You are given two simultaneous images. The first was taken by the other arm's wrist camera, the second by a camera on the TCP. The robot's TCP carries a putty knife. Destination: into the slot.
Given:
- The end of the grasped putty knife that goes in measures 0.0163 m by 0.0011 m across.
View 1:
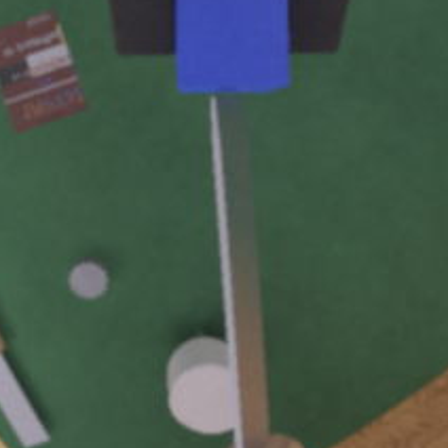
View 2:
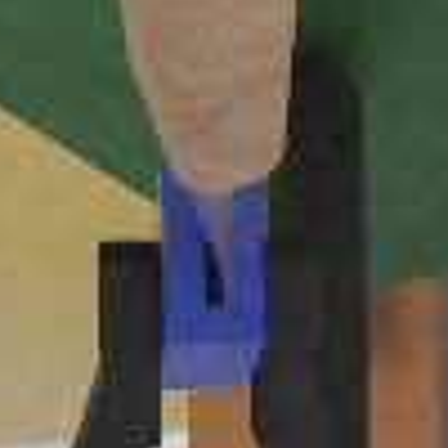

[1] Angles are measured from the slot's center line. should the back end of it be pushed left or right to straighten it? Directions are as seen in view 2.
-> right
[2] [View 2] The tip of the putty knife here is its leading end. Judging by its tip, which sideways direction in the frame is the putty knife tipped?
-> Right
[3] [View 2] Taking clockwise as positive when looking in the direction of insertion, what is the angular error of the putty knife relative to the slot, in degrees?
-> -19°
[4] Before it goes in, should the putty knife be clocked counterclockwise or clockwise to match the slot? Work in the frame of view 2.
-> clockwise
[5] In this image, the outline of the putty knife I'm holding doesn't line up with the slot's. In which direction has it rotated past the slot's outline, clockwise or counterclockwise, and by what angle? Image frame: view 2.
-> Counterclockwise, 19°.
